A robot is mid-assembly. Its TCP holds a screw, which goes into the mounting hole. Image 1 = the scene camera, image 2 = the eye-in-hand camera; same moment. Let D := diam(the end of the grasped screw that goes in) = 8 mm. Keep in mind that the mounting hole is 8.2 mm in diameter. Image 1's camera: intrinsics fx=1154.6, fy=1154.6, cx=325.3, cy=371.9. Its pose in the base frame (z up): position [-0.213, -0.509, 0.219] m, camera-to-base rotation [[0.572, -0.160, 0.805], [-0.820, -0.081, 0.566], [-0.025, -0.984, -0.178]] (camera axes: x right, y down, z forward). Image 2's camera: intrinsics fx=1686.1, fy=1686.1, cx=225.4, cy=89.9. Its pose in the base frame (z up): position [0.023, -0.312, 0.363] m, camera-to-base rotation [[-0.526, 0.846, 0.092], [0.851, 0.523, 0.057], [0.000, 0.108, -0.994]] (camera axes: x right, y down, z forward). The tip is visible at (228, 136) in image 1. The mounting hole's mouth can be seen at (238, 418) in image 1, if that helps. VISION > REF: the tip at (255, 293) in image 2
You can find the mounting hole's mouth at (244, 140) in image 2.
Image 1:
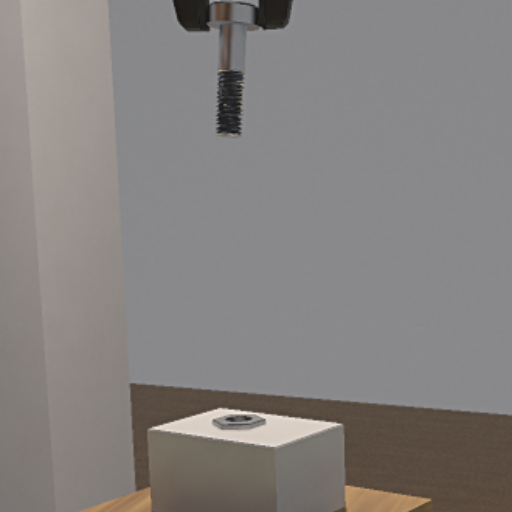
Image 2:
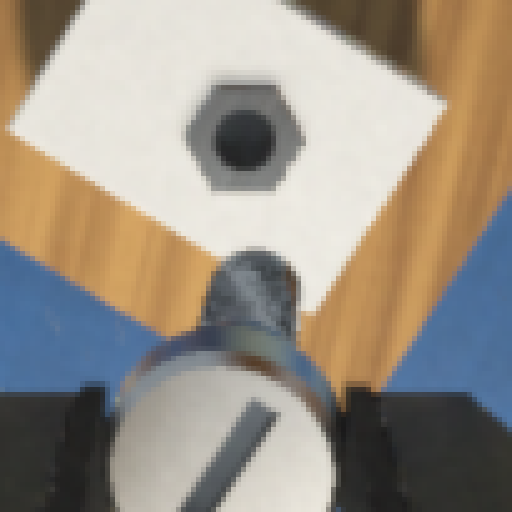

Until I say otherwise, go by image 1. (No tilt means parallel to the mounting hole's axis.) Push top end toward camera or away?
toward
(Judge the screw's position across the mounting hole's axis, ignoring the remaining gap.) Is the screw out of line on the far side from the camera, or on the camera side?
On the far side from the camera, 1 mm.
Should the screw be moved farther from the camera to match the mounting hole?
No
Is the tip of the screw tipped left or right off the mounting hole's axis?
Left
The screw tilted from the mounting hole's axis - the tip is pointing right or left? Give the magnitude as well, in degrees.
5° left
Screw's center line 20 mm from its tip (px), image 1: (231, 65)
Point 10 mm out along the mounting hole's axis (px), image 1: (237, 386)
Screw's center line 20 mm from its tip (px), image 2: (239, 379)
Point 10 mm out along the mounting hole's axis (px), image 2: (245, 151)
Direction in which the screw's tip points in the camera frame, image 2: [0.07, -0.18, 0.98]
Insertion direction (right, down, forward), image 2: [0.00, -0.11, 0.99]
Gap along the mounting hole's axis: 83 mm
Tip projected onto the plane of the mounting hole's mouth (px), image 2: (244, 149)
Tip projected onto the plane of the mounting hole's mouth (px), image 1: (239, 418)
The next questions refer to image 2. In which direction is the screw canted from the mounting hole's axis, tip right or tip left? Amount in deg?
4° right
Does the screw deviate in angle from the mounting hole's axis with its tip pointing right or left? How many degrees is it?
4° right
